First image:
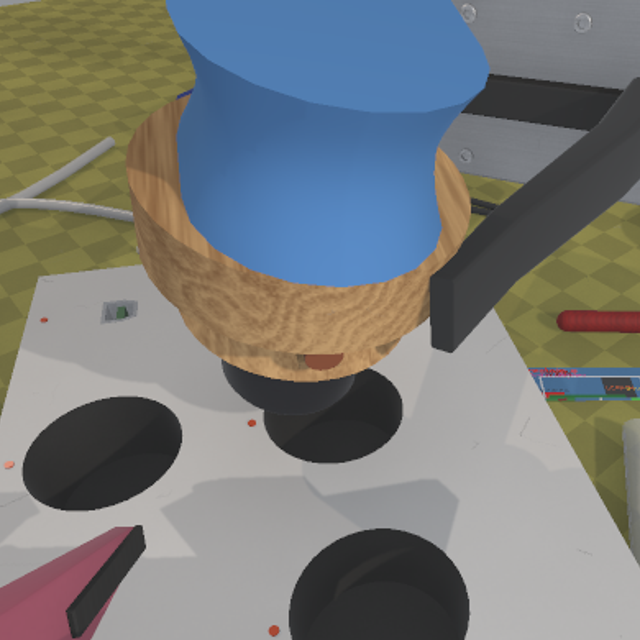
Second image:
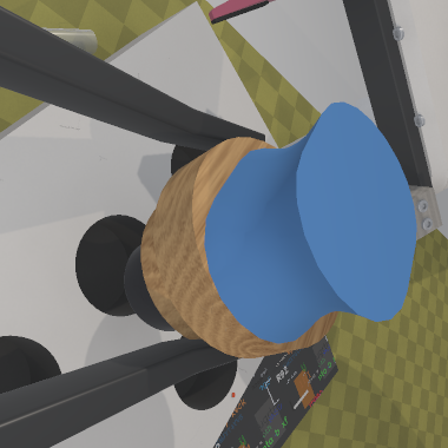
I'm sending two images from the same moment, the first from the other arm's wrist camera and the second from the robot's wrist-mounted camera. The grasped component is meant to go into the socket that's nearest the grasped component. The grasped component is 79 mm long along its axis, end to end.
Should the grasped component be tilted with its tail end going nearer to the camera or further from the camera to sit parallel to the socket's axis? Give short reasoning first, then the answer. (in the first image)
If it were straight, the grasped component would be seen about 48° from end-on
It's seen about 41° from end-on
Its tail end leans 48 - 41 = 7° nearer to the camera, so its leading end points further from the camera
=> Further
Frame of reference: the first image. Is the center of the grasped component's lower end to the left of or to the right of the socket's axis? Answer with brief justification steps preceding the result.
Leading end at [290, 365], socket at [334, 409]
Gap along the axis ≈ 15.6 mm
Pushed straight in, it lands at [298, 410]
Its miss has a component of 35.8 px to the left
Scale that way ≈ 4.02 px/mm
Offset = 35.8 / 4.02 = 8.9 mm
=> Left
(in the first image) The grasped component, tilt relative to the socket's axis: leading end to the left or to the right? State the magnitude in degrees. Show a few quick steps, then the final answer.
Leading end at [290, 365]
50 mm back along its center line: [309, 179]
If it were straight, that would be at [256, 158]
The difference has a component of 49.6 px to the right
At about 5.76 px/mm, that's 49.6 / 5.76 = 8.6 mm
Its tail end leans asin(8.6 / 50) = 10° that way, so its leading end points to the left
=> 10 degrees left
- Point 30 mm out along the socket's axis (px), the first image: [324, 315]
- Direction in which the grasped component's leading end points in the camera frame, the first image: [-0.23, 0.62, 0.75]
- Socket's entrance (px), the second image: [123, 265]
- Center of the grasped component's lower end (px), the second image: [162, 285]
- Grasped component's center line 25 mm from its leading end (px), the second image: [212, 265]
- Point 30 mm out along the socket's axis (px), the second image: [178, 260]
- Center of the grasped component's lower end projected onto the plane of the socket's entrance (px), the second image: [135, 286]
